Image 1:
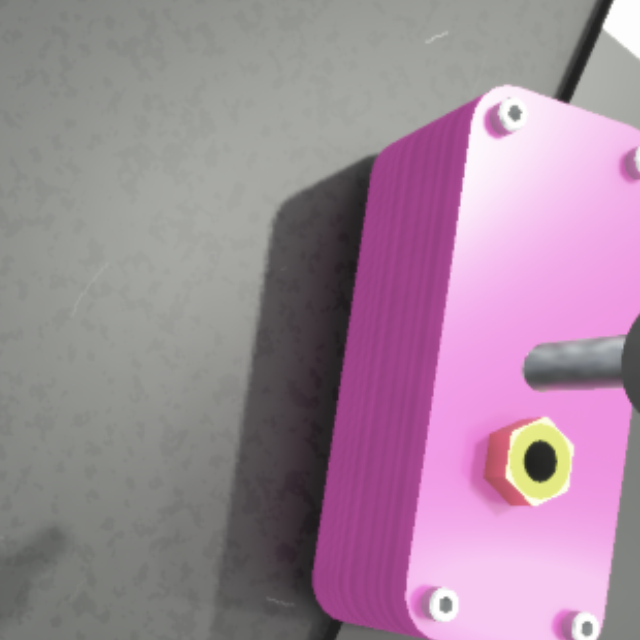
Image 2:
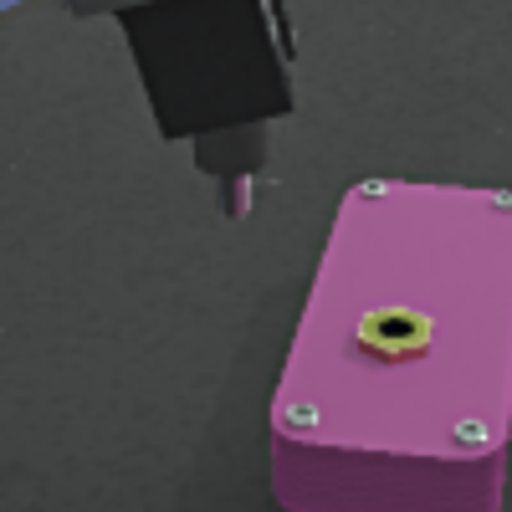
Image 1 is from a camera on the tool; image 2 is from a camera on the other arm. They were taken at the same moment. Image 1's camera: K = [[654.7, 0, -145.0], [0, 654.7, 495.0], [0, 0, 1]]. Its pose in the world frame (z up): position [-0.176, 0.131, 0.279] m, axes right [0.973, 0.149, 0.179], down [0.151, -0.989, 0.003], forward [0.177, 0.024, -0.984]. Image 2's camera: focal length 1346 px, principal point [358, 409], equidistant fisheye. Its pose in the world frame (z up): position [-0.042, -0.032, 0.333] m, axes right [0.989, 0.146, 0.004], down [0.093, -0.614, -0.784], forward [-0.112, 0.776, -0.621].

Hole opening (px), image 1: [540, 461]
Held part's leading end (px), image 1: [534, 367]
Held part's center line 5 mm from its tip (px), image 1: [590, 363]
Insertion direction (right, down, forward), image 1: [-0.18, 0.00, 0.98]
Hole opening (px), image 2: [395, 328]
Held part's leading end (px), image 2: [234, 211]
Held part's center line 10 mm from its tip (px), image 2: [232, 162]
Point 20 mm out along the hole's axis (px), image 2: [397, 226]
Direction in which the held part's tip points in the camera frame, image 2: [-0.01, 0.72, 0.70]
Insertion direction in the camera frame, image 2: [0.00, 0.78, 0.62]
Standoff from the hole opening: 17.2 mm
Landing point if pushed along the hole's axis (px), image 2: [239, 297]
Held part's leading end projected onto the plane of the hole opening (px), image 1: [386, 391]
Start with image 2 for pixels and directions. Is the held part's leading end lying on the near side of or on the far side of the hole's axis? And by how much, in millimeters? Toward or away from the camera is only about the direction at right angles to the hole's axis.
10.4 mm to the far side
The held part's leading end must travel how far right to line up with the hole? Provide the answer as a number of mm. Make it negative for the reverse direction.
26.7
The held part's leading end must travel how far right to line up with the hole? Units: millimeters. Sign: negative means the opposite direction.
26.7
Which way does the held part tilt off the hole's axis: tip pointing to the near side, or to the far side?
Far side
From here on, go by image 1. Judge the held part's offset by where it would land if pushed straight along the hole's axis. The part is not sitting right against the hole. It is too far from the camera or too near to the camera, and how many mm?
Too near to the camera, by 26.0 mm.
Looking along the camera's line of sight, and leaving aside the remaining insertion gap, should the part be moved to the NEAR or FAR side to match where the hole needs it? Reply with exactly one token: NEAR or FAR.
FAR
